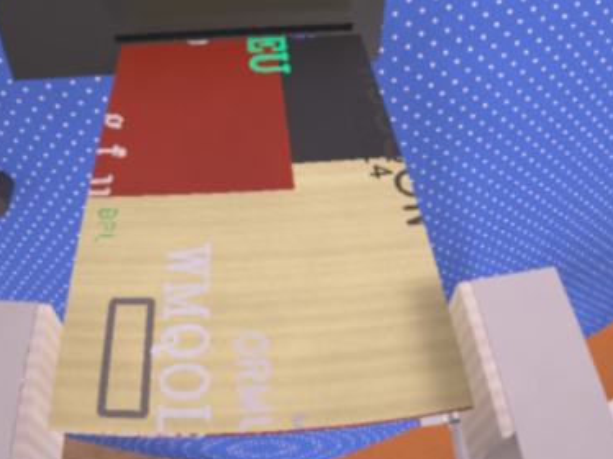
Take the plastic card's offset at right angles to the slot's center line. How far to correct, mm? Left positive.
1.6 mm

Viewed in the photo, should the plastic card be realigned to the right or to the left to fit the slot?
Left
